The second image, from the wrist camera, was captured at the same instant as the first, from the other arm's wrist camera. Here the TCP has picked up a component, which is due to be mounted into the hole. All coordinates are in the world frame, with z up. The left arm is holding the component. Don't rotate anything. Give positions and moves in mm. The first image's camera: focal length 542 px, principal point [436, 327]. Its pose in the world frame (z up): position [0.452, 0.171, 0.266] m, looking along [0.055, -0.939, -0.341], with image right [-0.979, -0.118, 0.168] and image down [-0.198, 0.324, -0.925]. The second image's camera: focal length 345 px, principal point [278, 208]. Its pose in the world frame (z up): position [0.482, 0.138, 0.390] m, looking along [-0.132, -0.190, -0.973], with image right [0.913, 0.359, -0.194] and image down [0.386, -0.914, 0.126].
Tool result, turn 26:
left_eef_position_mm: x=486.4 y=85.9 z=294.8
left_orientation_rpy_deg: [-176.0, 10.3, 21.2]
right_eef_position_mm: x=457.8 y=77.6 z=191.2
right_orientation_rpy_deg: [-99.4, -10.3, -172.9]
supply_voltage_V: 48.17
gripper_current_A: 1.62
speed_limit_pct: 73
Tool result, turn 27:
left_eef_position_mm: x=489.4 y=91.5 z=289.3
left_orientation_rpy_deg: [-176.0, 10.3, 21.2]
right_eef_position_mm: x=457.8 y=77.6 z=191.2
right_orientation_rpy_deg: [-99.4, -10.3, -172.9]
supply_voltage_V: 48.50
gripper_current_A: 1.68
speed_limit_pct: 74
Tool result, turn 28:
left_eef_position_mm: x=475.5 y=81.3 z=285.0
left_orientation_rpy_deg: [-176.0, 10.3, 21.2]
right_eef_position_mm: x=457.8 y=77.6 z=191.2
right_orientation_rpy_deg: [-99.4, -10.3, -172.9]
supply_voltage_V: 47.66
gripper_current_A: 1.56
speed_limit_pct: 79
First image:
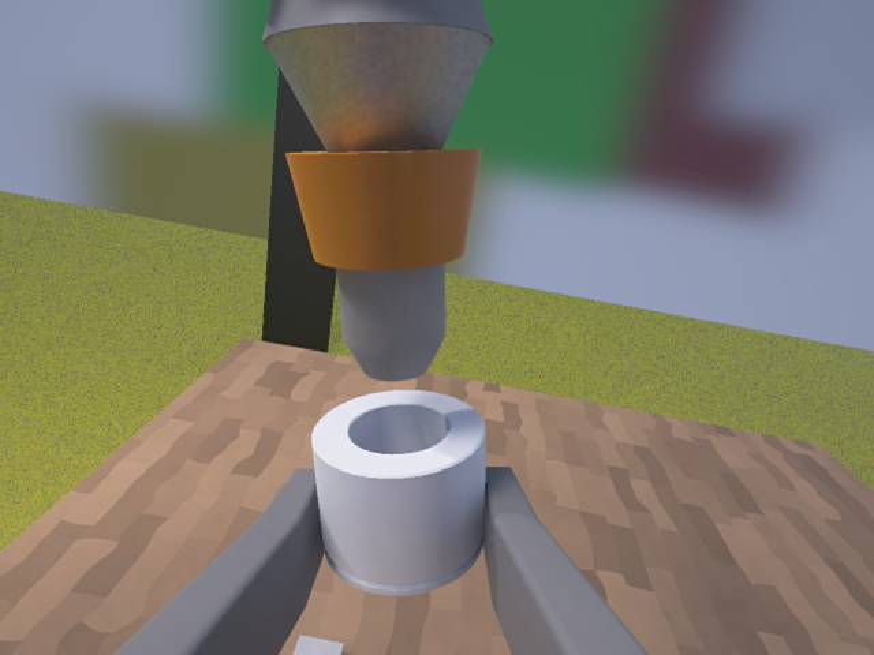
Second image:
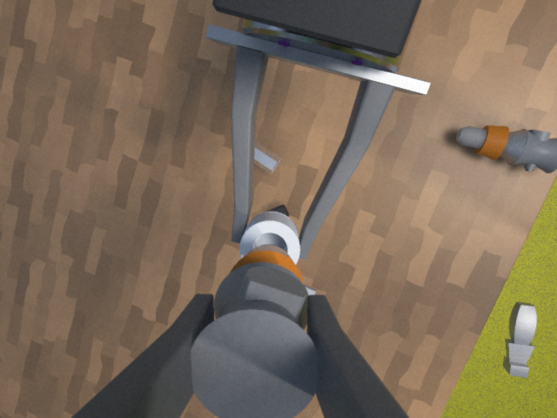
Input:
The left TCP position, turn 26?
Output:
x=486.4 y=85.9 z=294.8
